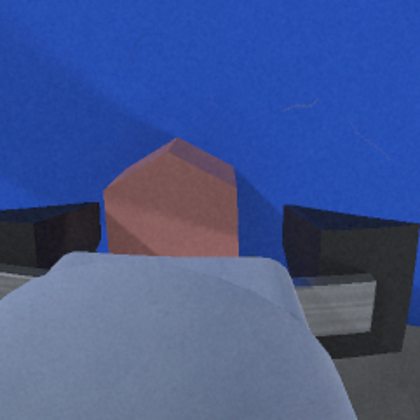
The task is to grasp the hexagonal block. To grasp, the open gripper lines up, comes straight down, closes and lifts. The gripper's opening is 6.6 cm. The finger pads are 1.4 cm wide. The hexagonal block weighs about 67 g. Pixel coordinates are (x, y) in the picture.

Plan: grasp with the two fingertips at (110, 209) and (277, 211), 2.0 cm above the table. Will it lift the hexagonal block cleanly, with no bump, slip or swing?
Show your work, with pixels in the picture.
Way in: clear.
The fingers overlap it by 2.0 cm from their tips.
Width at the pads: 4.6 cm
Once gripped, the pads press on it head-on.
Weight: about 67 g
Center of mass: (176, 210), 0.0 cm horizontally from the middle of where it's gripped
The pads can hold that.
Answer: Yes
